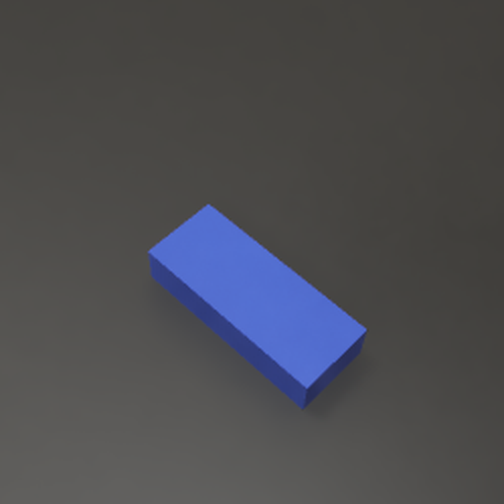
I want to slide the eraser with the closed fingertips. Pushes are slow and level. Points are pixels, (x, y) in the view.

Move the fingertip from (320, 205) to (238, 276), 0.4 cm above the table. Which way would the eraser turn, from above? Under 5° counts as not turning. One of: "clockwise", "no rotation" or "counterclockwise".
counterclockwise
